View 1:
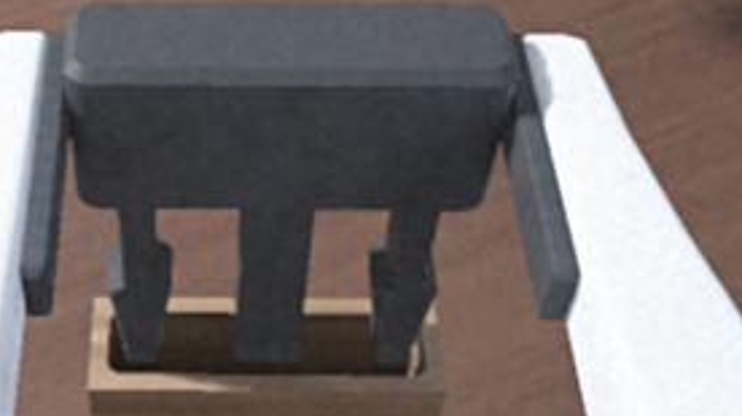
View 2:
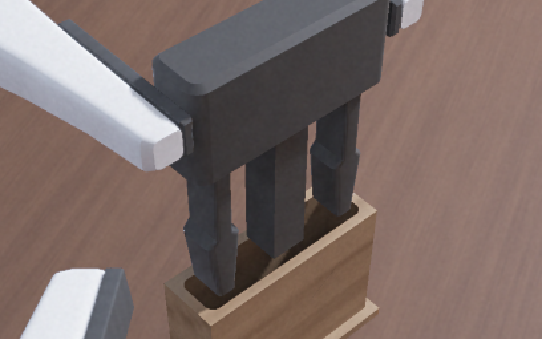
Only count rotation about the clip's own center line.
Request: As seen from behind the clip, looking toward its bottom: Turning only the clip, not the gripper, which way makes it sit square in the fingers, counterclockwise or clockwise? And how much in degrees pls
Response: 0°
